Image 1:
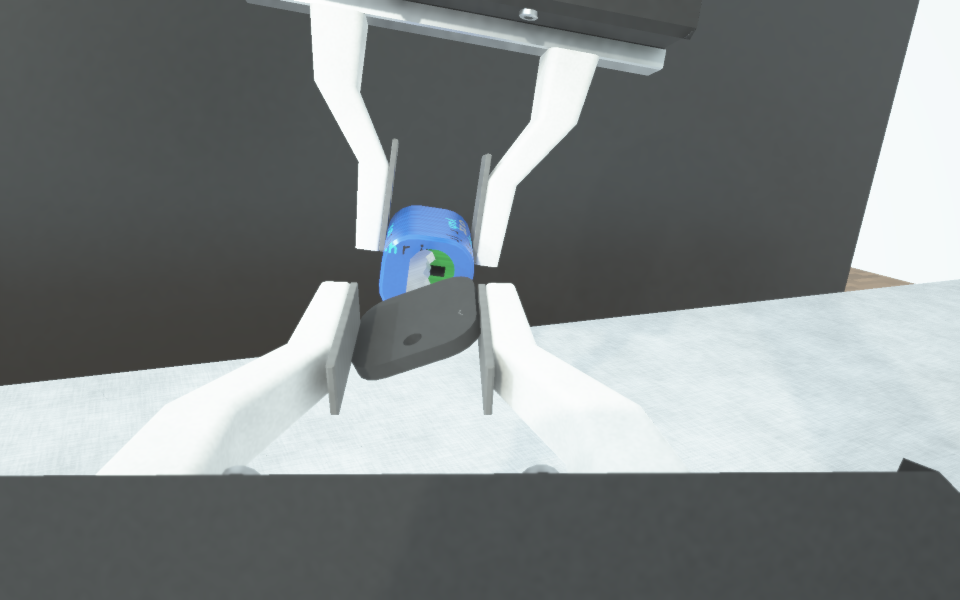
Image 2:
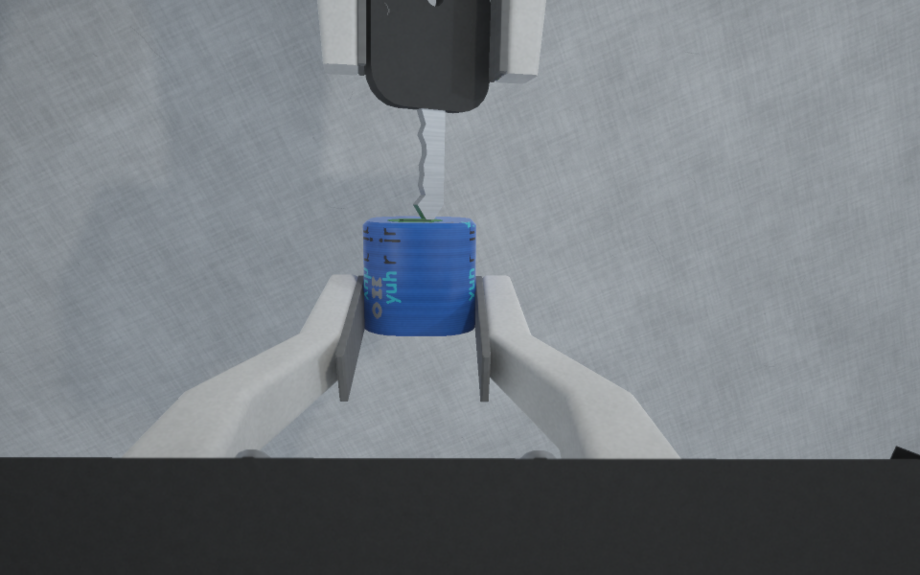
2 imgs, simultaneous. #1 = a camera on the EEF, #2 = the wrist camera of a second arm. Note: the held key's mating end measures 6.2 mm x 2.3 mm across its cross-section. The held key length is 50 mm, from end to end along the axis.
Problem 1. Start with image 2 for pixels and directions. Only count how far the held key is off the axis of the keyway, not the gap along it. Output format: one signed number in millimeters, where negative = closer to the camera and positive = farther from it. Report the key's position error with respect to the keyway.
-4.7
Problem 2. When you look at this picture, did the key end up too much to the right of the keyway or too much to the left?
right
